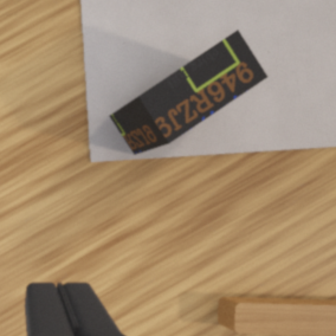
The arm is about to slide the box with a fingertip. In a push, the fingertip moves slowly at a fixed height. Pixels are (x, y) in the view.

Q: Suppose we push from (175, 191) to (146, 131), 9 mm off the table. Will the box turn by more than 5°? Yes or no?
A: Yes
